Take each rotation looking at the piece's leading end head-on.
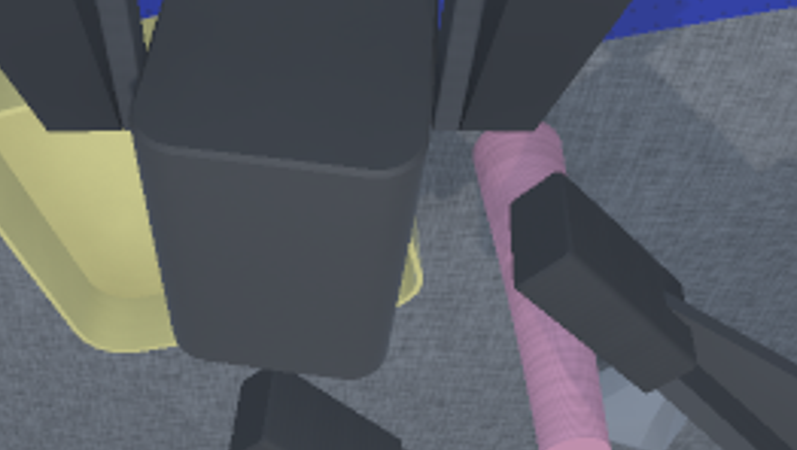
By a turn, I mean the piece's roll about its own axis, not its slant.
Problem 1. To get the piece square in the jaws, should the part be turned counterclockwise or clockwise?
clockwise
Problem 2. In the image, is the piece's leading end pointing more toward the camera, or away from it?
away
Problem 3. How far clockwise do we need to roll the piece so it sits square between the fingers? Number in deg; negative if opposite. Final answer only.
+8
